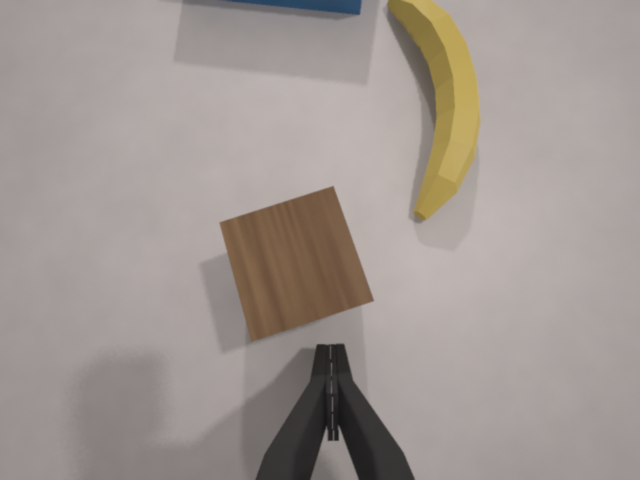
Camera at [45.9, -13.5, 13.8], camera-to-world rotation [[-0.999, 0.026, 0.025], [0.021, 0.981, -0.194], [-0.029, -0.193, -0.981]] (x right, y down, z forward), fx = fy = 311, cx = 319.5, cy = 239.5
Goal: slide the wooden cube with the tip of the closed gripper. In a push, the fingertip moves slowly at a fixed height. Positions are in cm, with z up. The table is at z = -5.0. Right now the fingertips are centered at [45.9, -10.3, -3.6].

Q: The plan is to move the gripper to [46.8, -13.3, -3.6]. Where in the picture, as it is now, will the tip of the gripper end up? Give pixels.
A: [313, 304]

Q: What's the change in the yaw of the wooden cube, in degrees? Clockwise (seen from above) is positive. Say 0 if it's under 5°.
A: 0

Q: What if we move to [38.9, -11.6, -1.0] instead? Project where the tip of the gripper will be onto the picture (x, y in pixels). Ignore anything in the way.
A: [485, 340]
